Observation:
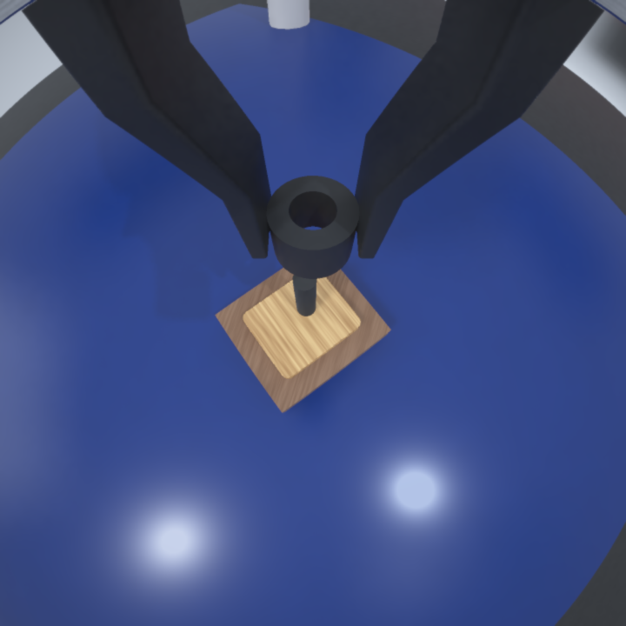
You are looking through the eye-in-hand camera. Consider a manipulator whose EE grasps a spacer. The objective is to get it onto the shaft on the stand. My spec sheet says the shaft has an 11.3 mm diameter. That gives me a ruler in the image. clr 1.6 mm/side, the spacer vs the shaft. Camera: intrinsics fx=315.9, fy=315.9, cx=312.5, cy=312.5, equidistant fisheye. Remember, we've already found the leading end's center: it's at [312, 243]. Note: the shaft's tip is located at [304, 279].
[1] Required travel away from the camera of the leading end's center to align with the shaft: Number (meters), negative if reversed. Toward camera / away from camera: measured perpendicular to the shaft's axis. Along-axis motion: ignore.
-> 0.0020
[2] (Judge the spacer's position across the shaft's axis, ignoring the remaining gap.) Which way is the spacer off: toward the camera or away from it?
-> Toward the camera, 2.0 mm.
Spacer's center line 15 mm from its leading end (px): [312, 220]
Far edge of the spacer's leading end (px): [311, 211]
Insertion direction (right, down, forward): [0.00, 0.30, 0.96]
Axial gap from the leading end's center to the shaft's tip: 0.0366 m
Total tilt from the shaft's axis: 0°
